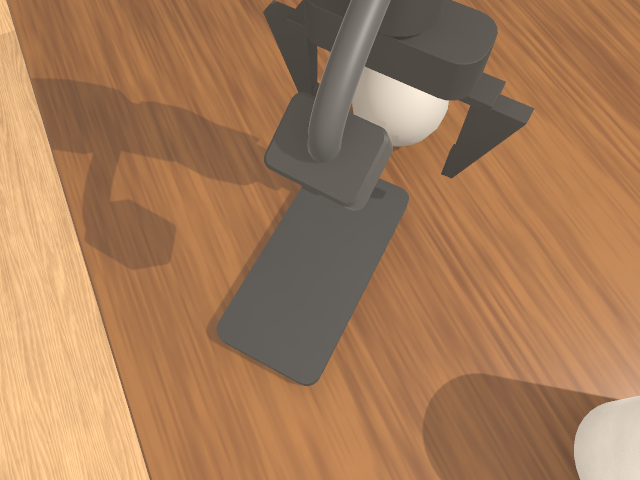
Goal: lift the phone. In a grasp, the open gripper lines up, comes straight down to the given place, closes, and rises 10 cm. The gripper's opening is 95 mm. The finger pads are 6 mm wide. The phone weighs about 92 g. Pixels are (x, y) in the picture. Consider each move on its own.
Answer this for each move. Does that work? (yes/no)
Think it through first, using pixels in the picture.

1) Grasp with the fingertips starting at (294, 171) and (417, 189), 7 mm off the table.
Way in: clear.
The fingers overlap it by 3 mm from their tips.
They meet a corner or a slope.
That's too steep for friction to hold.
Answer: no

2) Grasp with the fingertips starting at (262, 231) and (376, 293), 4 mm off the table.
Way in: clear.
The fingers overlap it by 6 mm from their tips.
Width at the pads: 76 mm
Once gripped, the pads press on it head-on.
Weight: about 92 g
Center of mass: (318, 261), 2 mm horizontally from the middle of where it's gripped
The pads can hold that.
Answer: yes
